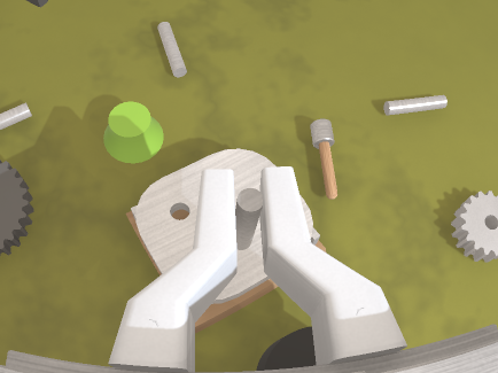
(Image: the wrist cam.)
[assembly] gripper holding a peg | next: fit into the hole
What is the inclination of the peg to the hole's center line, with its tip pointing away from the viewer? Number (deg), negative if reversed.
+3
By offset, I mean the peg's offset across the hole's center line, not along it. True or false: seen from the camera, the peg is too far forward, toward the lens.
True
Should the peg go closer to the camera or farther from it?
Farther
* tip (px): [241, 240]
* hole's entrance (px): [179, 211]
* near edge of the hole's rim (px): [179, 220]
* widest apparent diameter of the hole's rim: 20 px
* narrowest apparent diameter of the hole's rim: 17 px
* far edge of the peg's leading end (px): [240, 230]
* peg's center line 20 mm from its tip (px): [245, 220]
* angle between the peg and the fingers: 85°
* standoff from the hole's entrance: 12.1 mm
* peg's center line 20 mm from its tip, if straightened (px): [243, 217]
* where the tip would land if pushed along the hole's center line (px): [239, 251]
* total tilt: 3°
